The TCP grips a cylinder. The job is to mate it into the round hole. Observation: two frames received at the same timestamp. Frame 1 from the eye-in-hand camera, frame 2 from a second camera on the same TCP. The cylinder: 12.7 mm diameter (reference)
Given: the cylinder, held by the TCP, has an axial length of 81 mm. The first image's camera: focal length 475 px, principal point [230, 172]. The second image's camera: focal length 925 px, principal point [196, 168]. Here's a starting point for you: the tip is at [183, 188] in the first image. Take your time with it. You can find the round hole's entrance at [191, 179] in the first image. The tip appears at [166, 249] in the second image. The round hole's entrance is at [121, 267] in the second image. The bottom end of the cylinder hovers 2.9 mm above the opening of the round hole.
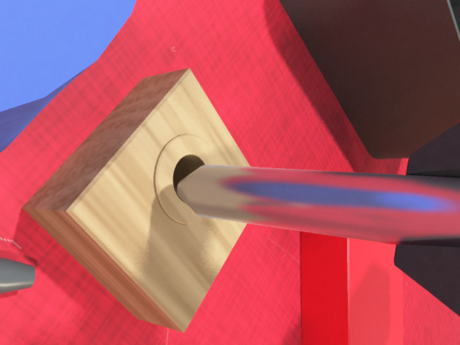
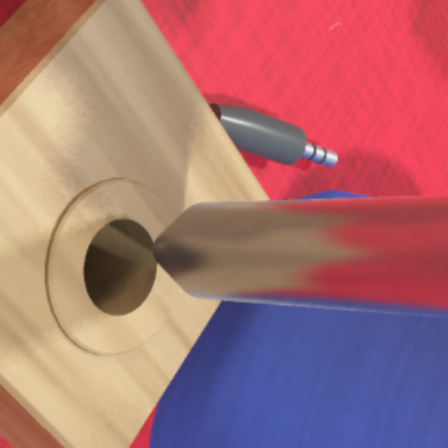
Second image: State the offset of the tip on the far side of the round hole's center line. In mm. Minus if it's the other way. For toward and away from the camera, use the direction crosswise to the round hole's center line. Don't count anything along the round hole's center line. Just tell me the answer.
5.1
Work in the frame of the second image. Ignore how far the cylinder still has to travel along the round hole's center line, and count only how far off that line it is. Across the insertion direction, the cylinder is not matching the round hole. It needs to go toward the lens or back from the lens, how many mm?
Toward the lens, 5.1 mm.
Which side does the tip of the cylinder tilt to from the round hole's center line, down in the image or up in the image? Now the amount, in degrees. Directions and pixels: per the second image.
Down, 3°
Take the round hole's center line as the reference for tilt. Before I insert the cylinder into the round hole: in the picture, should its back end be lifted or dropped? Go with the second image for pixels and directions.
Dropped
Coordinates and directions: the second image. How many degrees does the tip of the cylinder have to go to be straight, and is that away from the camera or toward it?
2°, toward the camera
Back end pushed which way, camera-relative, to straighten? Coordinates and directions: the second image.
Away from the camera.
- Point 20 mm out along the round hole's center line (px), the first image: [250, 179]
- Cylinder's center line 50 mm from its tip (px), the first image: [376, 207]
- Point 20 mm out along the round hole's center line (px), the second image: [229, 281]
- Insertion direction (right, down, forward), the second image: [-0.71, -0.01, 0.70]
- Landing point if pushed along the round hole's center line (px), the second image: [151, 248]
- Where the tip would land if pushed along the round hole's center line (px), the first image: [176, 188]
